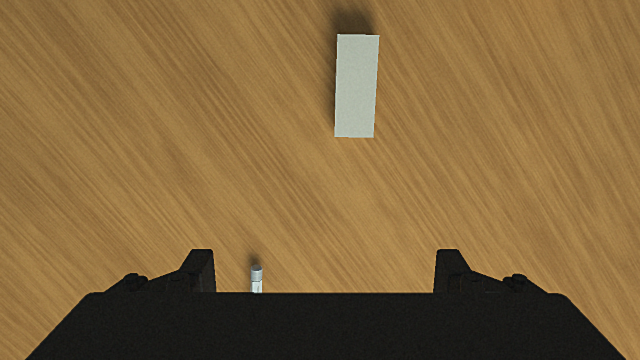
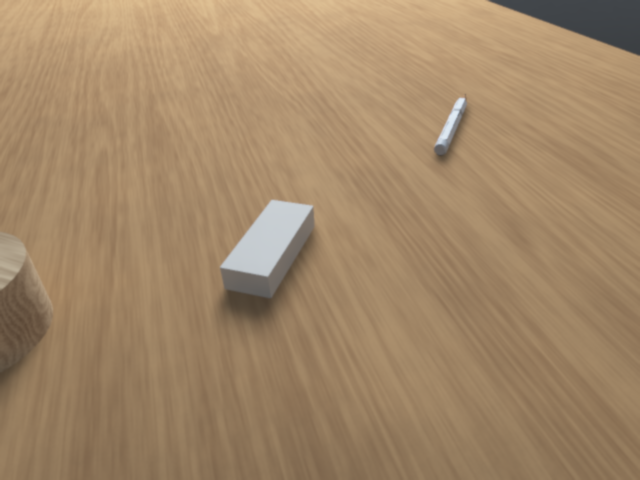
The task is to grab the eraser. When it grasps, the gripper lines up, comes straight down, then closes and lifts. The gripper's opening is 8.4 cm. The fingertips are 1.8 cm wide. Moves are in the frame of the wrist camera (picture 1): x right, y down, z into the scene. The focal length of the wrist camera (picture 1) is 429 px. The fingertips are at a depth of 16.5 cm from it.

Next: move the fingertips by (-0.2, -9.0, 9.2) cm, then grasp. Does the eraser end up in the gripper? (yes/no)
yes
